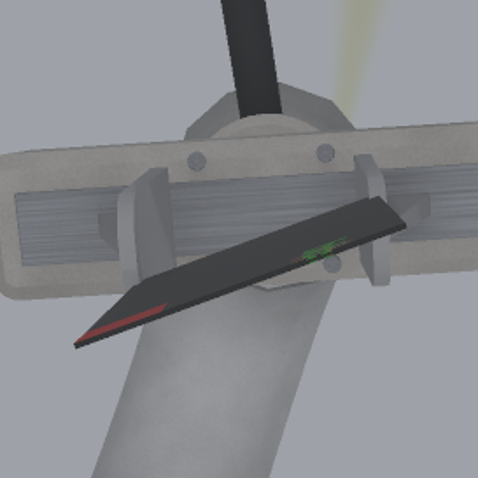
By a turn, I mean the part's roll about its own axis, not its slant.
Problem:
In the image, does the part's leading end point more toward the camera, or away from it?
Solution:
Toward
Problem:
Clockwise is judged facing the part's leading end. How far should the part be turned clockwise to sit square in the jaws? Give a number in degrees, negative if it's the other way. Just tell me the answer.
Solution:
16
